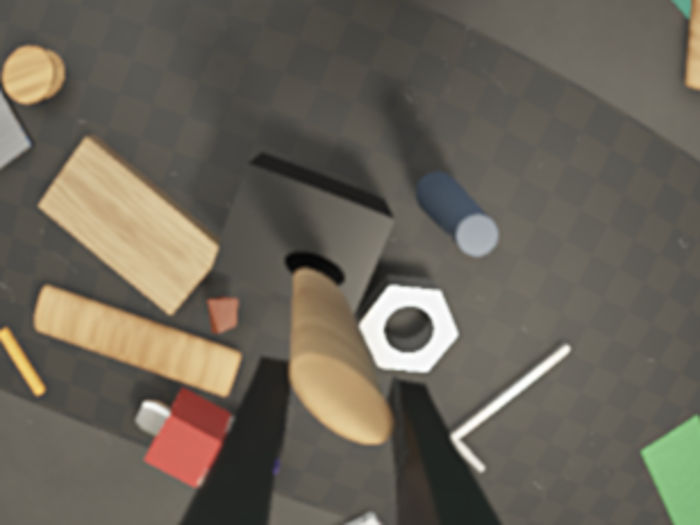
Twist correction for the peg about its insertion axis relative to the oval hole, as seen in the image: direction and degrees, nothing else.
counterclockwise 21°

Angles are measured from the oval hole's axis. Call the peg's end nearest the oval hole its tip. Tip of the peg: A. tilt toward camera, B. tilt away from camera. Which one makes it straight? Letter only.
A

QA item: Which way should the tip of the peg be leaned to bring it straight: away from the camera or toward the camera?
The tip should be leaned 7° toward the camera.

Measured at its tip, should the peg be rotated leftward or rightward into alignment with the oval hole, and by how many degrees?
Rightward, 3°

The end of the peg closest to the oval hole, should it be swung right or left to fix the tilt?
It should be swung right.

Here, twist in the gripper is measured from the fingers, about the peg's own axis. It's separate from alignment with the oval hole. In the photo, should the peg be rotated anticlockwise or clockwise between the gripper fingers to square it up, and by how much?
It should be rotated 32° anticlockwise between the fingers.

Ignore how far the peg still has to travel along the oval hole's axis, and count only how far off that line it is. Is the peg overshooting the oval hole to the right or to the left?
right

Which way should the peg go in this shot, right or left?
It should go left.

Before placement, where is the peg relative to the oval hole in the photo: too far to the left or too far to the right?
It's too far to the right.
